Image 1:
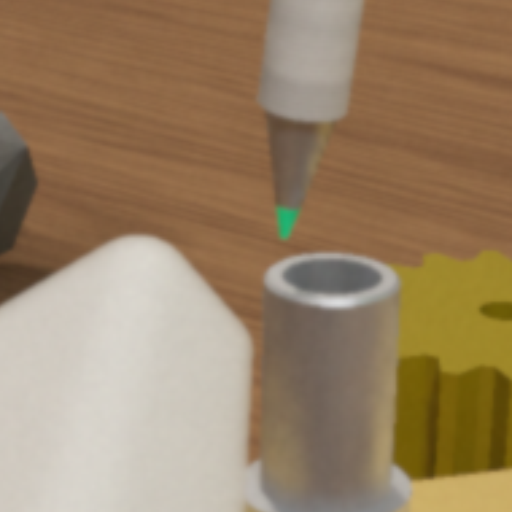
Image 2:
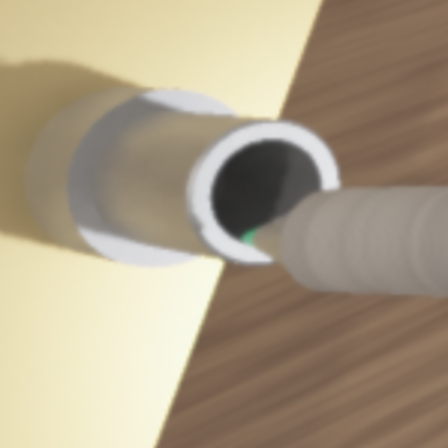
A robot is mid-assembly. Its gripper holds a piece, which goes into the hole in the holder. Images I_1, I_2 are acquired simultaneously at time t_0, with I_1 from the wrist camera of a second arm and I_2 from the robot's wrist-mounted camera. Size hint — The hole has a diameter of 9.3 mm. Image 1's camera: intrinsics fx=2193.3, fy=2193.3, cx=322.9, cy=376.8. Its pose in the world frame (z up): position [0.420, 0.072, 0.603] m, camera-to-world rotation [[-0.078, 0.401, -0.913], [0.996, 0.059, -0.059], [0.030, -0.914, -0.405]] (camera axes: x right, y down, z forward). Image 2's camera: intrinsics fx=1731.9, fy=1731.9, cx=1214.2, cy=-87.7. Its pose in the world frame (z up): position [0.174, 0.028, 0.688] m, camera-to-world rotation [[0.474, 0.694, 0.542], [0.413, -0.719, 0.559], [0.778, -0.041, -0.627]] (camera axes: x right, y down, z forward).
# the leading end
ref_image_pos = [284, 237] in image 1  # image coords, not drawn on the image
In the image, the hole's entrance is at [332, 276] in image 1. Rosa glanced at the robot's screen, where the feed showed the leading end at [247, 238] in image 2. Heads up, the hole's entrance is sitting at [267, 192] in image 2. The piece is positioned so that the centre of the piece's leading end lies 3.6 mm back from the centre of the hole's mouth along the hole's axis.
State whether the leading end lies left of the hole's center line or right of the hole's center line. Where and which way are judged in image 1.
left

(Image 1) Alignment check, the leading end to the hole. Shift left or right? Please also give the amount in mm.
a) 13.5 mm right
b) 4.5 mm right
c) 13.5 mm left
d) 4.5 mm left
b

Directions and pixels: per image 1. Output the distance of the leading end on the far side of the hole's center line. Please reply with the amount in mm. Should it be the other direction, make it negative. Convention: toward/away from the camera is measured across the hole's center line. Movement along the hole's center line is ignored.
0.3

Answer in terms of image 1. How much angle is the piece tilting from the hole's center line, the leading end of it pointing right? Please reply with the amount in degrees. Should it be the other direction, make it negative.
-6

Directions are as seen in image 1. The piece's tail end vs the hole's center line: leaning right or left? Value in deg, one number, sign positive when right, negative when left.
6
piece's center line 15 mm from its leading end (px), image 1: [305, 81]
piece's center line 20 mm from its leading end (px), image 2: [384, 239]
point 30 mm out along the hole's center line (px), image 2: [441, 216]
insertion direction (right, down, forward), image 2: [-0.78, 0.04, 0.63]
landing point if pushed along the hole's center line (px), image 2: [229, 235]
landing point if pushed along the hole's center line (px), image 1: [283, 273]

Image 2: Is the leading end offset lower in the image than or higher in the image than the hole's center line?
lower

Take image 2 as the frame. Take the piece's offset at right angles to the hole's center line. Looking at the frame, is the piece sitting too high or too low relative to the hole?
Too low

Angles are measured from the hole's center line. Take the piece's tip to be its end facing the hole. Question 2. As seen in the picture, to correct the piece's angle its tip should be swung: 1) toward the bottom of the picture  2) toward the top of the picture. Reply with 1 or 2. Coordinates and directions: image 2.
2

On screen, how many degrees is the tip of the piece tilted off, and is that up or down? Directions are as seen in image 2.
5°, down

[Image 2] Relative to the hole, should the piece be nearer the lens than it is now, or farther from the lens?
Farther

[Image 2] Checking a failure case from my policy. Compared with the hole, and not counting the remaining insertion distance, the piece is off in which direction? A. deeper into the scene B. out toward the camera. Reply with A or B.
B
